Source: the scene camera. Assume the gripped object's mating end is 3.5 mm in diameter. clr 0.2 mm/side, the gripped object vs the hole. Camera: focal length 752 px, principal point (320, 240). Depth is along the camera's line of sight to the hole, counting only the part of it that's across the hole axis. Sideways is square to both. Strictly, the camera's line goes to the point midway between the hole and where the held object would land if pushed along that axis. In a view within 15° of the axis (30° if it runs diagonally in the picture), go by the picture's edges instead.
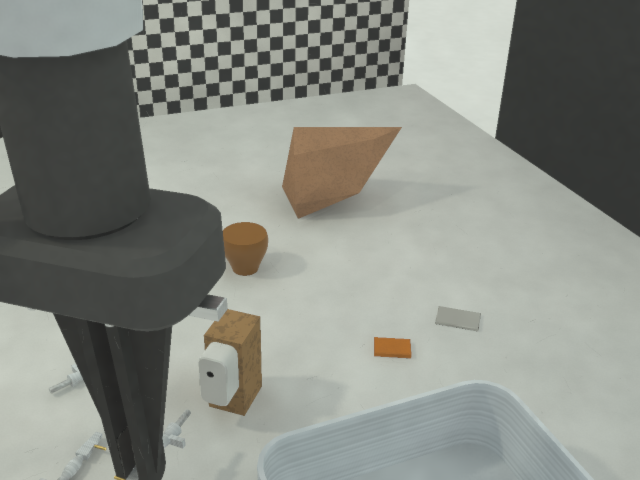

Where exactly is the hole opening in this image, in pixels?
(210, 374)
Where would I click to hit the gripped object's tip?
(188, 411)
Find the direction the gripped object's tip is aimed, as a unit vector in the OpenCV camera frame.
[0.39, -0.48, 0.79]
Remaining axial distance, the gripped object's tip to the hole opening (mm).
19.8 mm
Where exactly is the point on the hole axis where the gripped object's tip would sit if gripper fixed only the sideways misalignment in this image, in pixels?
(193, 399)
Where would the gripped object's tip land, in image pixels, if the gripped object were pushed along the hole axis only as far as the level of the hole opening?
(205, 387)
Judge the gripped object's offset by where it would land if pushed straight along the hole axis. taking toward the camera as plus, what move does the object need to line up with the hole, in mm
+10.4 mm
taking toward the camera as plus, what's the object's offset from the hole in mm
-10.4 mm
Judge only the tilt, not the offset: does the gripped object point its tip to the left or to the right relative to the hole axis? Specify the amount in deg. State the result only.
4° right
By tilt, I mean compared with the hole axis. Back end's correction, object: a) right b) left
a
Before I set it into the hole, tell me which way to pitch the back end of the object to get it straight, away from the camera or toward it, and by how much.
Toward the camera by 2°
